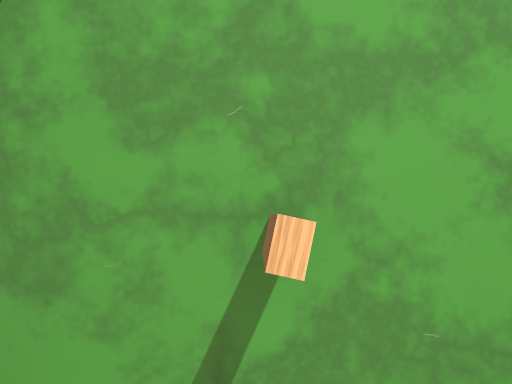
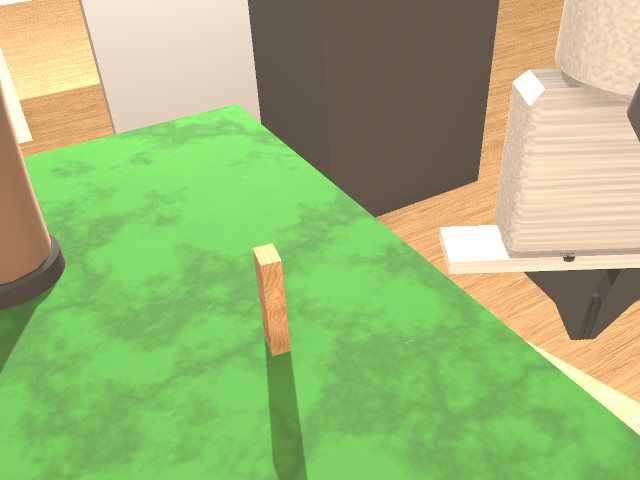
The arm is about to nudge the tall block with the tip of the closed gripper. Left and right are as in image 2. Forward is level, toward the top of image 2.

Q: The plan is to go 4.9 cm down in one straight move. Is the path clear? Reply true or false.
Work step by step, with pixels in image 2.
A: Path of the gripper's tip: (579, 335) to (557, 414)
Height above the table: 13.1 cm to 8.2 cm
Nothing is in the way.
Answer: true
